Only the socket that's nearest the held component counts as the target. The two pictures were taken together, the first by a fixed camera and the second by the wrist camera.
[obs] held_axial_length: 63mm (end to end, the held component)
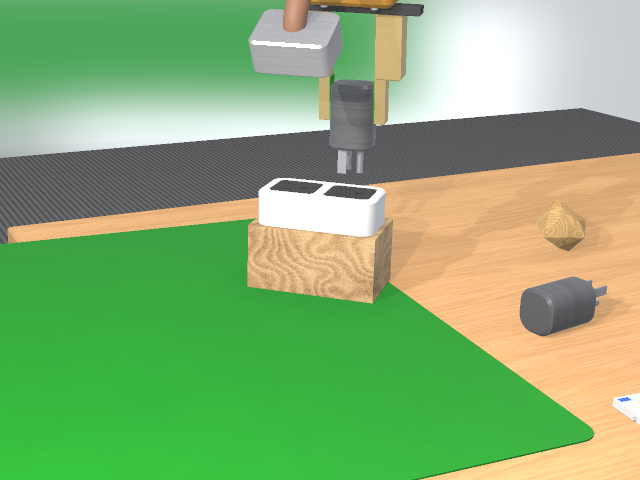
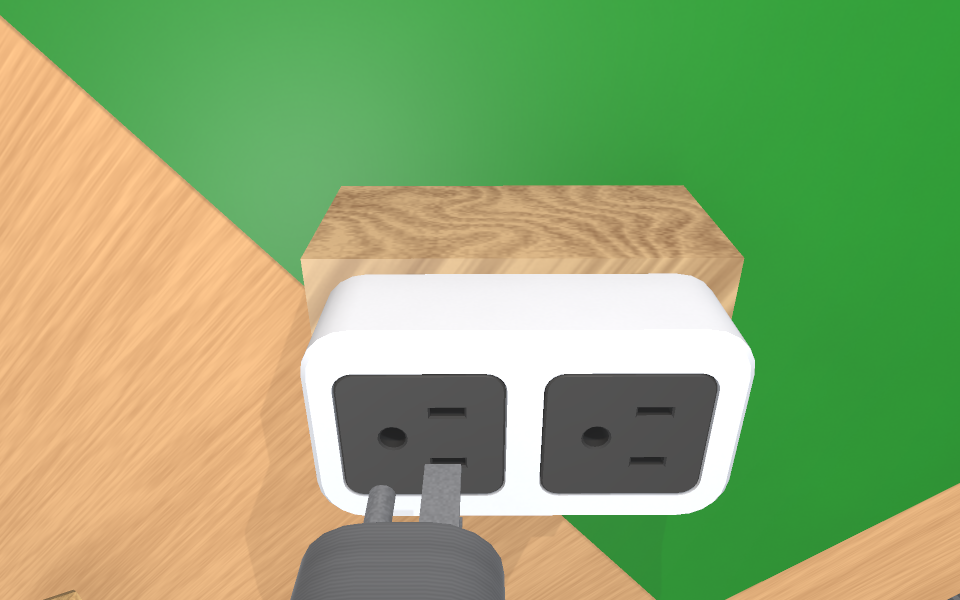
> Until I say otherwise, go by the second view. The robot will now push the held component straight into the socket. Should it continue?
Yes. It's lined up and straight, so guide it straight in.
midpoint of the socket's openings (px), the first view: (350, 192)
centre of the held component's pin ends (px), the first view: (351, 172)
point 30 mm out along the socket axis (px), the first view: (352, 151)
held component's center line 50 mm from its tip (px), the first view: (353, 102)
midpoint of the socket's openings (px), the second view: (422, 438)
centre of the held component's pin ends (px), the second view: (415, 492)
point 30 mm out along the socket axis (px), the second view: (407, 564)
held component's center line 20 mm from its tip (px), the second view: (404, 589)
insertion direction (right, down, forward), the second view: [-0.01, -0.48, 0.88]
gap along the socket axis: 14.7 mm
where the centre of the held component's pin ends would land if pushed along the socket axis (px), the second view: (421, 438)
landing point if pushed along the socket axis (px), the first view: (350, 192)
